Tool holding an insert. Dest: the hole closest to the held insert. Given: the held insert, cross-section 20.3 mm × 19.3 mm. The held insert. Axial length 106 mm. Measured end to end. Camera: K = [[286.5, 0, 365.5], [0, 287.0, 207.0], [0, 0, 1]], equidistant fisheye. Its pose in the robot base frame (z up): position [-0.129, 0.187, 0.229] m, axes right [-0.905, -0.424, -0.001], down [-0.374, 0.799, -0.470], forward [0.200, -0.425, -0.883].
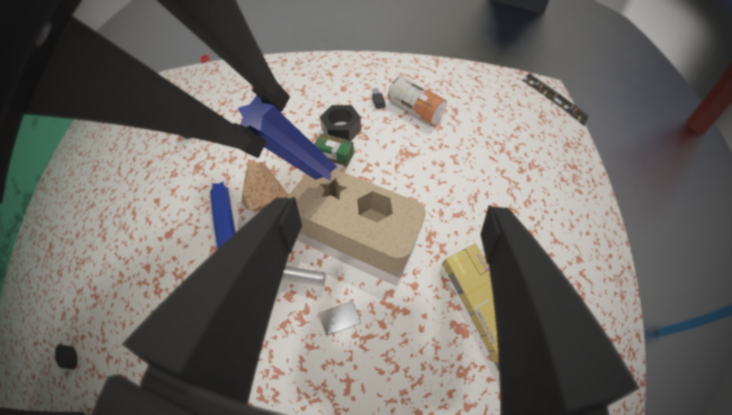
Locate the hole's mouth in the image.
[332, 188]
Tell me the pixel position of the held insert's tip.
[324, 169]
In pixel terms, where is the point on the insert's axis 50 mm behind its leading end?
[299, 150]
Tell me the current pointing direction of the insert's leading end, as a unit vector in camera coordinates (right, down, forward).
[0.17, 0.12, 0.98]
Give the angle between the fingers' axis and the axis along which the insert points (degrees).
0°
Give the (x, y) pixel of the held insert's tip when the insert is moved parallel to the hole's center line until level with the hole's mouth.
[325, 185]
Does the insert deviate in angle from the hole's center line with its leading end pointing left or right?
Right
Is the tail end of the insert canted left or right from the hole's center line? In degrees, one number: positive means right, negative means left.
-17
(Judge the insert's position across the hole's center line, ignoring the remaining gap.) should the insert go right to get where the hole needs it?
yes
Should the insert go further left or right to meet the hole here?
right
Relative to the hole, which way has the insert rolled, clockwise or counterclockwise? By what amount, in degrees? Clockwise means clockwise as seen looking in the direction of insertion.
Clockwise, 2°
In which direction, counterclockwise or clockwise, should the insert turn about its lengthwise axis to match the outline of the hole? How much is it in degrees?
Counterclockwise, 2°
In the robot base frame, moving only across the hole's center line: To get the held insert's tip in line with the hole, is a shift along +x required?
No
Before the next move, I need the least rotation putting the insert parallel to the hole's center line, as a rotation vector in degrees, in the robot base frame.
[33, 0, 0]
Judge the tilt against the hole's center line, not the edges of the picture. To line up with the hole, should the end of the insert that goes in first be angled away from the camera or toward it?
toward
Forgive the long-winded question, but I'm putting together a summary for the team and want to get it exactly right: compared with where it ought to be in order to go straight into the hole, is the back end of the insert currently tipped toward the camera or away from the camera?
Toward
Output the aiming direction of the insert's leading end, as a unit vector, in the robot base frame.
[-0.01, -0.39, -0.92]
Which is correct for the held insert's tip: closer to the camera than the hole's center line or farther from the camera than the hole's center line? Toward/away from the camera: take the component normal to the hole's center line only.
Farther
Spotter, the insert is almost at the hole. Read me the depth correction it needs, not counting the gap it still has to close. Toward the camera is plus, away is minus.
+3.7 mm
